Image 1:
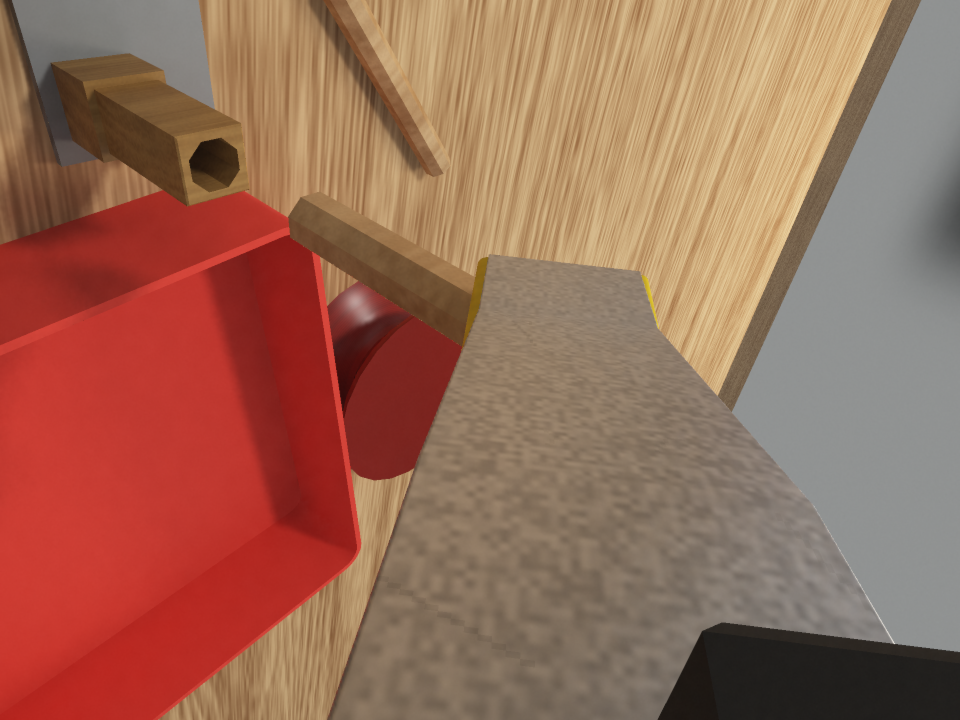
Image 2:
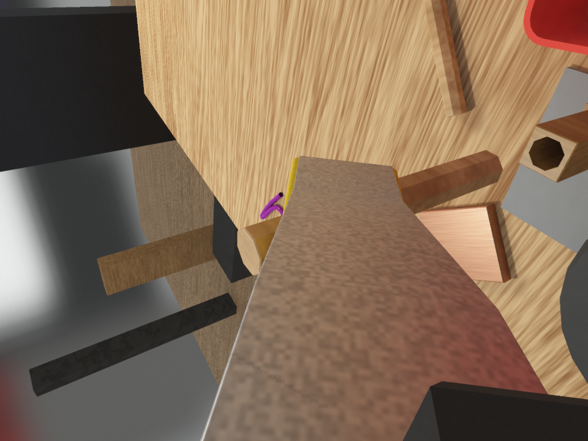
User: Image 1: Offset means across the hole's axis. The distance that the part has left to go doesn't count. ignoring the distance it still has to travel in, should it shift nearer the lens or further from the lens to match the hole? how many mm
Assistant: nearer the lens, 2.2 mm
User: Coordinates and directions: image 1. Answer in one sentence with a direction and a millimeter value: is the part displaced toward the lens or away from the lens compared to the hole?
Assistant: It is displaced 2.2 mm away from the lens.
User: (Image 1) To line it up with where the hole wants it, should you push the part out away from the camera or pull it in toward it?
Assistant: Pull in
